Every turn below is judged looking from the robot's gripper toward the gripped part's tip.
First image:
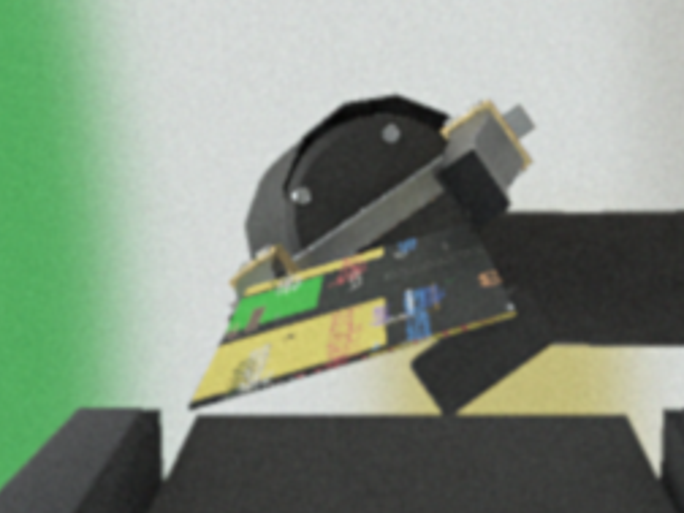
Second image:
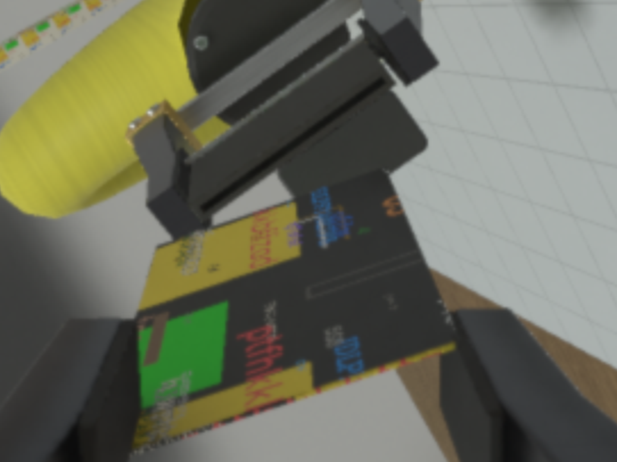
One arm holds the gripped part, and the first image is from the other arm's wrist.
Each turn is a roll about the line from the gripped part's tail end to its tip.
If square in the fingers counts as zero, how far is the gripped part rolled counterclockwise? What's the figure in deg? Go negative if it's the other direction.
18

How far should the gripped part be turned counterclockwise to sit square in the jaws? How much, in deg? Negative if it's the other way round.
-18
